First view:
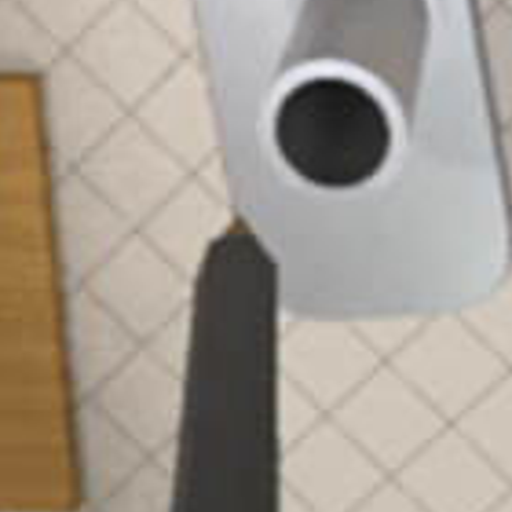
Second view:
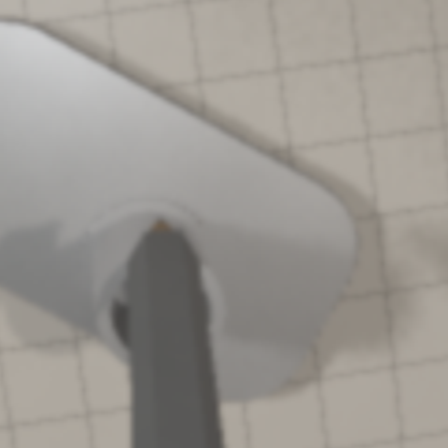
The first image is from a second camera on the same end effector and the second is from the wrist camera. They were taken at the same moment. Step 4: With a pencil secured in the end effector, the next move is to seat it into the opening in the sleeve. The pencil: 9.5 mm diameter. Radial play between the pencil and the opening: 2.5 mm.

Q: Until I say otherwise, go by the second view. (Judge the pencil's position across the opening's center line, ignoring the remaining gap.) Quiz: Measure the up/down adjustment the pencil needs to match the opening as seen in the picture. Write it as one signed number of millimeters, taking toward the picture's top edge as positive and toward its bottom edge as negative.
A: -14 mm
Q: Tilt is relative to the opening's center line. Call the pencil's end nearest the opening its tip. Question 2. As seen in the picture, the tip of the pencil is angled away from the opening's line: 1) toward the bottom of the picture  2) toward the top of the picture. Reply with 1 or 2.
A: 2
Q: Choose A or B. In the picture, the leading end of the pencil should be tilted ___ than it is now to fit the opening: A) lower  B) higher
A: A
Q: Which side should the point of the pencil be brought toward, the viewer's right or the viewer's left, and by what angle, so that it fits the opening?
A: The viewer's left, 2°
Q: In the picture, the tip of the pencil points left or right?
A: right
